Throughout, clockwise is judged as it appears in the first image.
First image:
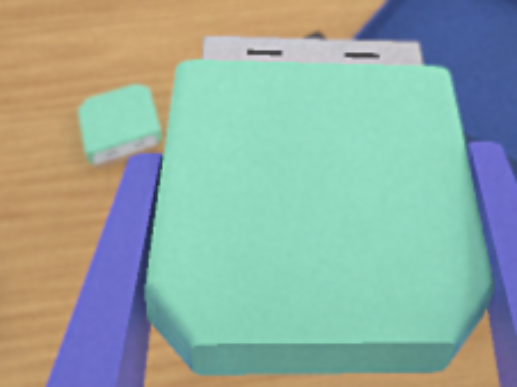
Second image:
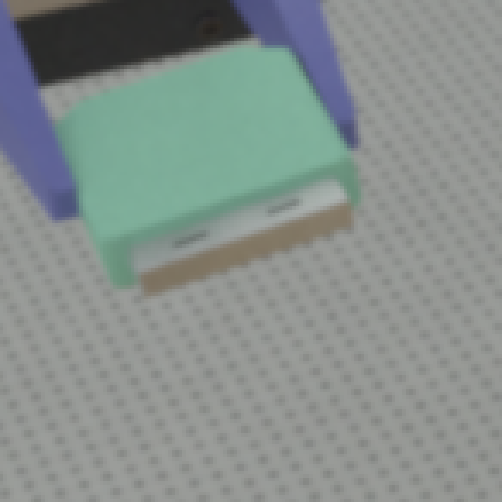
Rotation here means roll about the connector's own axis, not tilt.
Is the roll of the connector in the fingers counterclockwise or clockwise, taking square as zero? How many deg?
clockwise, 6°
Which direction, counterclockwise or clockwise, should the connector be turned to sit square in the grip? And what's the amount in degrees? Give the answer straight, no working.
counterclockwise, 6°
